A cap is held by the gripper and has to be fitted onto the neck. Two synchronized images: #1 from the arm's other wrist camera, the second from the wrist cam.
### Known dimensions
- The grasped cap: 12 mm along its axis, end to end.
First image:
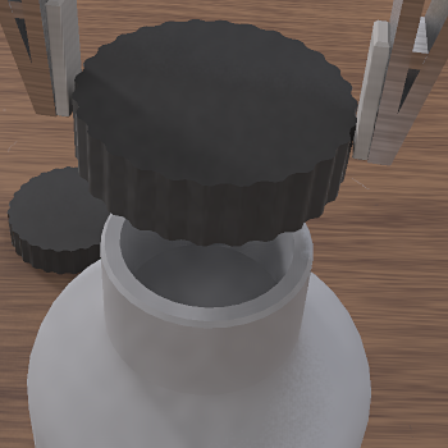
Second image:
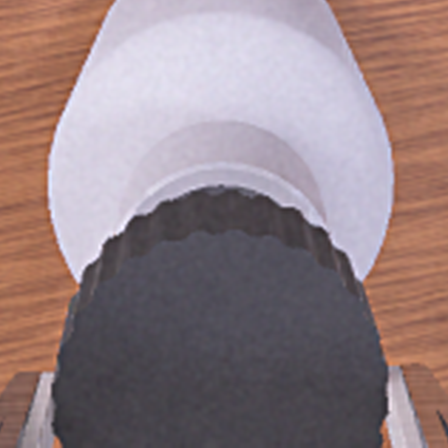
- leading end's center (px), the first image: (211, 146)
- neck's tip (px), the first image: (207, 237)
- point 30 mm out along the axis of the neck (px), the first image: (215, 106)
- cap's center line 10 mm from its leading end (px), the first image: (215, 99)
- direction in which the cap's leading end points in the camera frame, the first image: [-0.07, 0.81, 0.59]
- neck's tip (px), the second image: (222, 279)
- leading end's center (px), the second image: (219, 344)
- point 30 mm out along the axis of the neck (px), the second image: (223, 400)
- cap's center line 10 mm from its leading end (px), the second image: (221, 389)
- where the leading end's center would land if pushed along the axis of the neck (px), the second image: (219, 270)
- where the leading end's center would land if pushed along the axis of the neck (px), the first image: (206, 231)
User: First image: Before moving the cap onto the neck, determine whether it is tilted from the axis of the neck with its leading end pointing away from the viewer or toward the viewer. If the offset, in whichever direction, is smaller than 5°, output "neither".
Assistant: neither
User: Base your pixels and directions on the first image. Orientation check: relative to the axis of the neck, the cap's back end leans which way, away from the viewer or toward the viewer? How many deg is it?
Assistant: 0.4° toward
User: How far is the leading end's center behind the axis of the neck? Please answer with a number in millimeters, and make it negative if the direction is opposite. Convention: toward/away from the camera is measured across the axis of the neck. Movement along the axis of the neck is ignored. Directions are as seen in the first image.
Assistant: 2
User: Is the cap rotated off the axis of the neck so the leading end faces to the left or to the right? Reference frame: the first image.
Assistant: left
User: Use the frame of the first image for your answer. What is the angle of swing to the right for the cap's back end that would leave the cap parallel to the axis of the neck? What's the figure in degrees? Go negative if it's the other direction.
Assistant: -1.5
